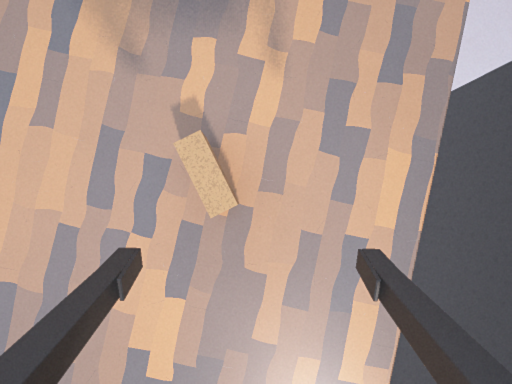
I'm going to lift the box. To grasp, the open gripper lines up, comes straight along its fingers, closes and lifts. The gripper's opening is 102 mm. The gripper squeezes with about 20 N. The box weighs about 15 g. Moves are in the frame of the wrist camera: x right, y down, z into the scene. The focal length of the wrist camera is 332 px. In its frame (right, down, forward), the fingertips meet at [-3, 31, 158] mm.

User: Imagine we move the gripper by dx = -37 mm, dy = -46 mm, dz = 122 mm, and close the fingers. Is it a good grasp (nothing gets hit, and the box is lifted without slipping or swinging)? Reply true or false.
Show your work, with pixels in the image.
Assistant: Open fingertips: [147, 174] and [268, 175]
Their height above the table: 22 mm
Way in: clear.
The fingers overlap it by 20 mm from their tips.
Width at the pads: 33 mm
Once gripped, the pads press on it head-on.
Weight: about 15 g
Center of mass: [208, 175]
The pads can hold that.
Answer: true
